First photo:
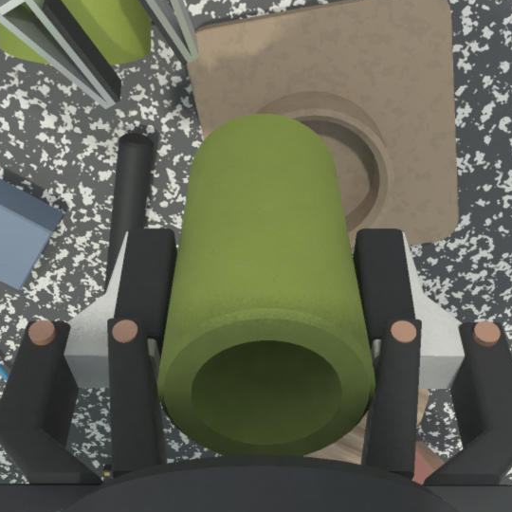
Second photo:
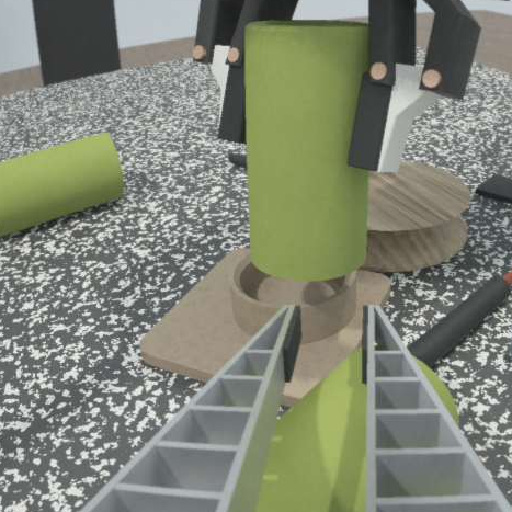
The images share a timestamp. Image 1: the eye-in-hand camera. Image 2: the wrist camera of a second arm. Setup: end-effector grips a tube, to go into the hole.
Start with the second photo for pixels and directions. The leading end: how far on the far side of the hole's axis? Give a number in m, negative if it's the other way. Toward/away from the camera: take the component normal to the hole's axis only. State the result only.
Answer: -0.0154
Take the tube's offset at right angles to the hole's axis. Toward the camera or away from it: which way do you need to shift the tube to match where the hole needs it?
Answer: Away
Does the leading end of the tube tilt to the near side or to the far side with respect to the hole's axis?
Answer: Near side
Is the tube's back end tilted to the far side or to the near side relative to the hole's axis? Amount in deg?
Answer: Far side, 5 degrees
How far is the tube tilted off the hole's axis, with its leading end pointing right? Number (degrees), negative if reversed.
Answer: -2
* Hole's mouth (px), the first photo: (312, 187)
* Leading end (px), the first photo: (263, 181)
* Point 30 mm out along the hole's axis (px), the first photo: (318, 240)
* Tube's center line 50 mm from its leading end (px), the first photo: (265, 308)
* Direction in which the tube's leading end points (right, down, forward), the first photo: [-0.02, -0.60, 0.80]
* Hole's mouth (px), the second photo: (292, 271)
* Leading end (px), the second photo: (308, 254)
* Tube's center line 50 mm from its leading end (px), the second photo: (308, 100)
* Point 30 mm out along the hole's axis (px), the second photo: (287, 195)
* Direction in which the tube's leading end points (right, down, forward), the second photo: [-0.04, 0.91, 0.40]
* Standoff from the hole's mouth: 0.0159 m
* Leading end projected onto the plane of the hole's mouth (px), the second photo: (310, 294)
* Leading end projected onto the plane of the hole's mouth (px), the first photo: (263, 157)
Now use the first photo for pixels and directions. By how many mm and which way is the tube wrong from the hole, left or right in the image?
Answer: 13.1 mm left
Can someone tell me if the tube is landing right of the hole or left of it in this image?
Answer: It's landing left of it.
